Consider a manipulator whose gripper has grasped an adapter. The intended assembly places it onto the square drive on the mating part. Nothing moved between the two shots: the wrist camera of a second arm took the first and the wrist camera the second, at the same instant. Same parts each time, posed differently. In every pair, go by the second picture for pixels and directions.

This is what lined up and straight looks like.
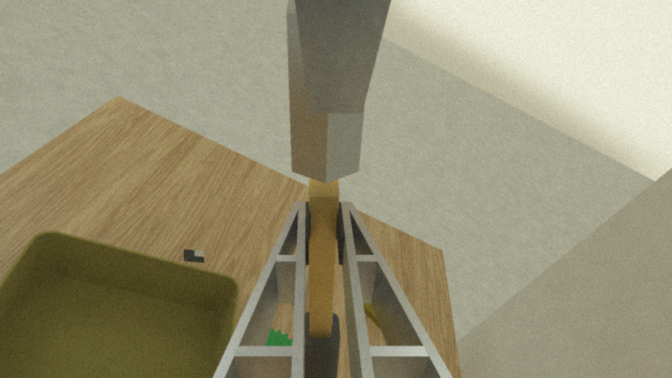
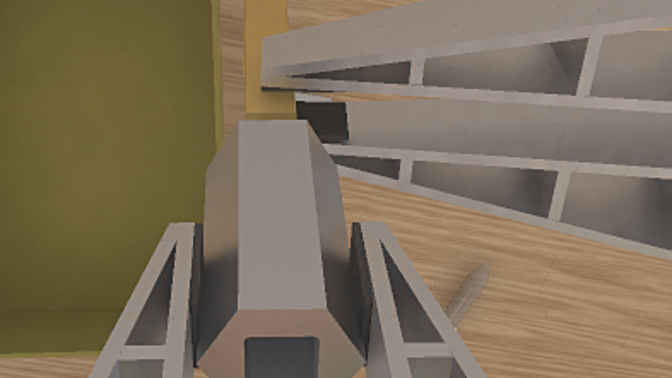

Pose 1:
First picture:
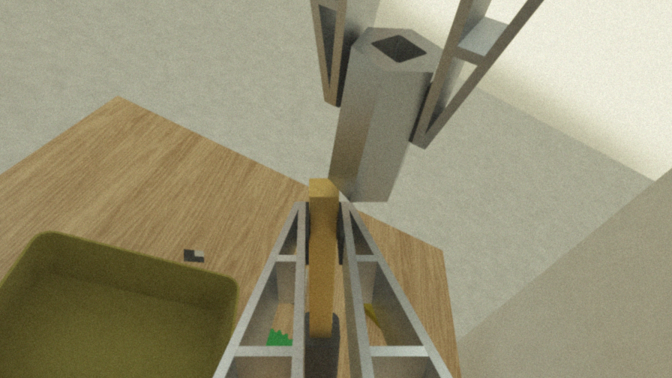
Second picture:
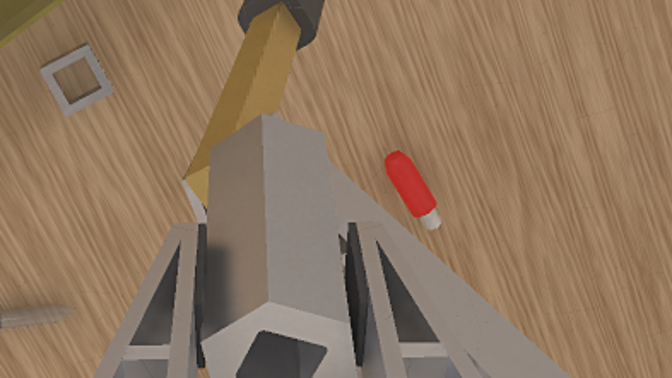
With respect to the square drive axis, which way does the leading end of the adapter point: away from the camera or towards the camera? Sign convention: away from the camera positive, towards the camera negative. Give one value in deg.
-2
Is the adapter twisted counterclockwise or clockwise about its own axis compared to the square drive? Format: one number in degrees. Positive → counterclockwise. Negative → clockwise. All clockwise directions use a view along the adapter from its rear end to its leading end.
35
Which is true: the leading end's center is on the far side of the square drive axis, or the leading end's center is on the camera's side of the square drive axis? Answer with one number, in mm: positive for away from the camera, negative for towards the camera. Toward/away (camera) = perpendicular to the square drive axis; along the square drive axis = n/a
-9.5
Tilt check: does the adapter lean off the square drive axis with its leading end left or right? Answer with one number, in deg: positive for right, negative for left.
-10
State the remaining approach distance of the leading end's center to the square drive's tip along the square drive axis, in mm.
3.1 mm

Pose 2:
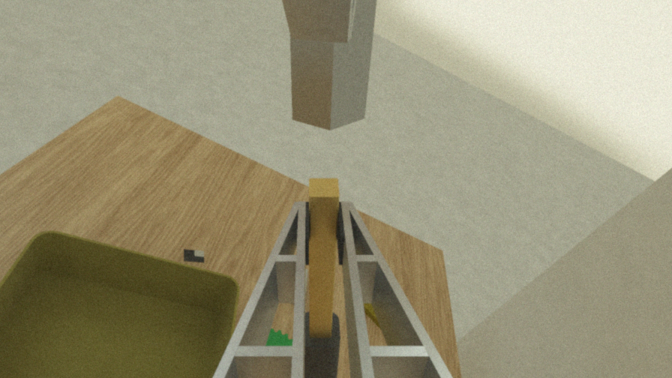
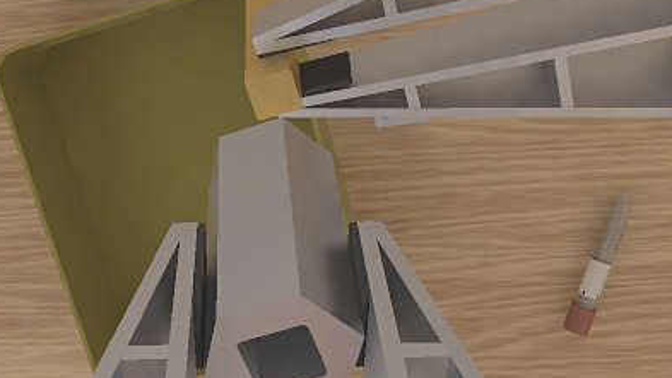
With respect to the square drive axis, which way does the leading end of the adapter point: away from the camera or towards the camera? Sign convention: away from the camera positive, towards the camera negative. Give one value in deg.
1
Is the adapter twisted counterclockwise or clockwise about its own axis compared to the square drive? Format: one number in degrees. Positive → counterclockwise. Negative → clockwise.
2
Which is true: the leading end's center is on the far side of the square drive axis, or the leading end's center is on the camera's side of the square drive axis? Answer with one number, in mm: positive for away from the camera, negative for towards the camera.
0.0
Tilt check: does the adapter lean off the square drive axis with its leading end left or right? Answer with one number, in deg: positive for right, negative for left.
-1
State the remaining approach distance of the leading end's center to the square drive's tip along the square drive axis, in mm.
27.1 mm

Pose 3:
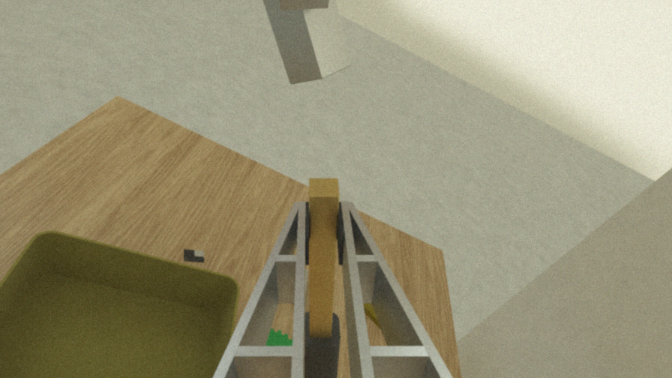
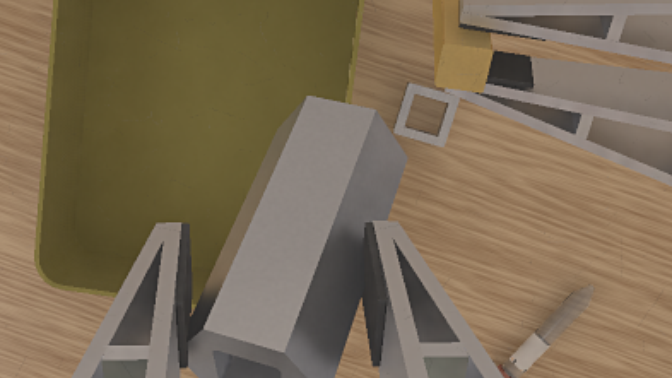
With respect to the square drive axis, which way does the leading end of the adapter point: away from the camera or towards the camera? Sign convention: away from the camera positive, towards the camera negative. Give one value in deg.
-16
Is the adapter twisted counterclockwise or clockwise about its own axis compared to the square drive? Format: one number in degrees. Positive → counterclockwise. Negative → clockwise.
4
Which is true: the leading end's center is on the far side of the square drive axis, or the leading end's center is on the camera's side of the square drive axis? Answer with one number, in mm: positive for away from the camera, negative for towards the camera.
-1.8
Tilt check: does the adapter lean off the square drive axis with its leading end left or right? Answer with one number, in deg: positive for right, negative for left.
13
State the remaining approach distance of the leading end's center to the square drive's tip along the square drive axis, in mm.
30.0 mm

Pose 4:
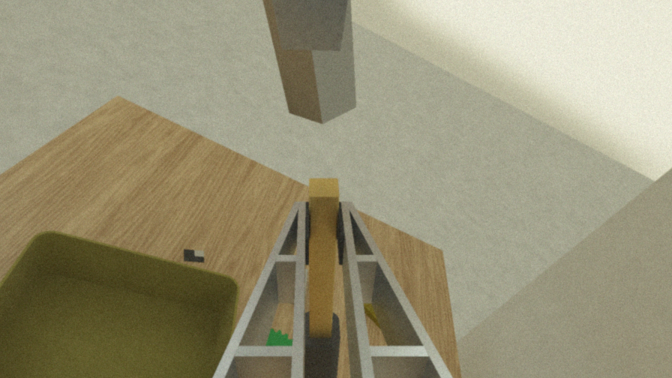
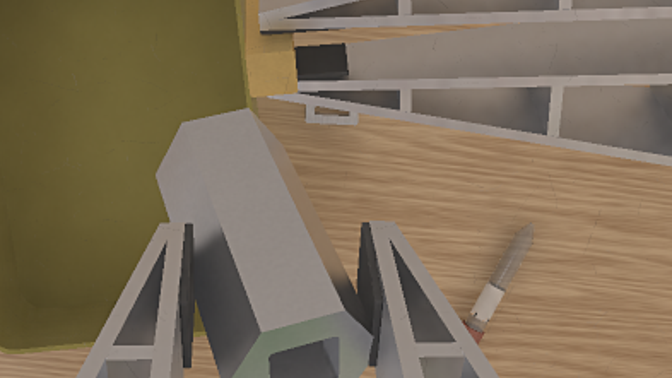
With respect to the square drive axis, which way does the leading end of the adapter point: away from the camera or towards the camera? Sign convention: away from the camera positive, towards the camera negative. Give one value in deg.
-6
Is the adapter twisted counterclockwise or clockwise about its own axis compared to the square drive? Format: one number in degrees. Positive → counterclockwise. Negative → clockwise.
-2
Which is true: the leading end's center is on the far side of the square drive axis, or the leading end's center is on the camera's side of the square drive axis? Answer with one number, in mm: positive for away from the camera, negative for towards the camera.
1.7
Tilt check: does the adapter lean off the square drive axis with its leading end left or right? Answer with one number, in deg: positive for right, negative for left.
-16
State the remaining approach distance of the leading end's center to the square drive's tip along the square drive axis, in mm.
26.5 mm

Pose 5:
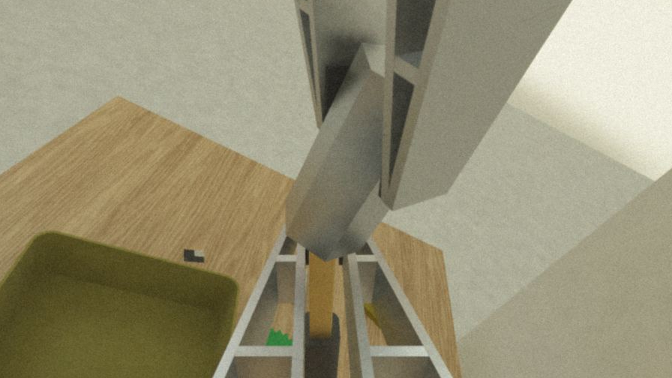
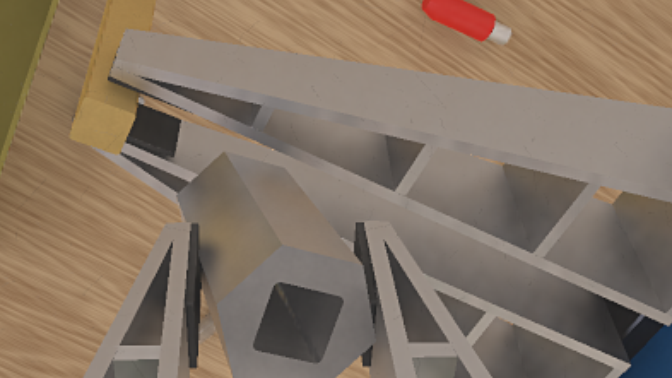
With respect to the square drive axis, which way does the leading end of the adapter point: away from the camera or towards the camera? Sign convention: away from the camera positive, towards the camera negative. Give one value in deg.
20
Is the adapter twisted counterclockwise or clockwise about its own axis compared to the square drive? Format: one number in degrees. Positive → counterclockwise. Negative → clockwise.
3
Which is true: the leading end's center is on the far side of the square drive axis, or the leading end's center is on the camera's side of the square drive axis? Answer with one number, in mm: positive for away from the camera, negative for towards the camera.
8.7
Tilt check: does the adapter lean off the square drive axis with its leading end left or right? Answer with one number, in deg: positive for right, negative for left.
-8
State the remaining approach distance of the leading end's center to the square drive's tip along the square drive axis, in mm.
8.8 mm
